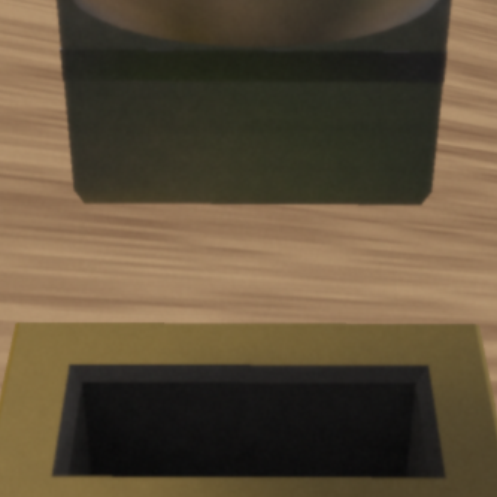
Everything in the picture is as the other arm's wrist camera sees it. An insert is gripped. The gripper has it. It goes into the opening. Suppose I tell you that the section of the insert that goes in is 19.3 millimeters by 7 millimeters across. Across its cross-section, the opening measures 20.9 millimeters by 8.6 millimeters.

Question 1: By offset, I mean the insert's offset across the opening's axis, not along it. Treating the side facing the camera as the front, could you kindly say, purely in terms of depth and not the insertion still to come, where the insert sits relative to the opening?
Behind it
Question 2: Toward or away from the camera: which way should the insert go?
Toward the camera
